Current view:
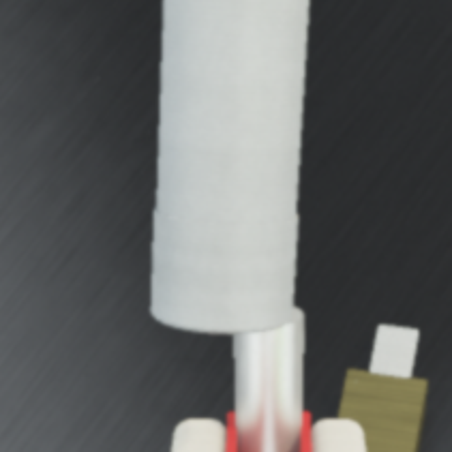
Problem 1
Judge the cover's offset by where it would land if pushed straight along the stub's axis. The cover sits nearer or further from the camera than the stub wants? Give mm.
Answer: Nearer, 10.6 mm.
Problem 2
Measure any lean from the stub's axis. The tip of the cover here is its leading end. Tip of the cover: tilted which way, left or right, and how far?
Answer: 3° to the left
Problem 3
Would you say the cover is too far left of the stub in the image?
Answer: Yes
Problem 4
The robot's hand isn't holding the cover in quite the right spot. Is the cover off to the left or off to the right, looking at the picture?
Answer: It's off to the left.
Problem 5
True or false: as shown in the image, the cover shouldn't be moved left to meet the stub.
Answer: True
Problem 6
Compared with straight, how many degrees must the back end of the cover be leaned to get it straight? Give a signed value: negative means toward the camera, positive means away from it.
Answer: -6°
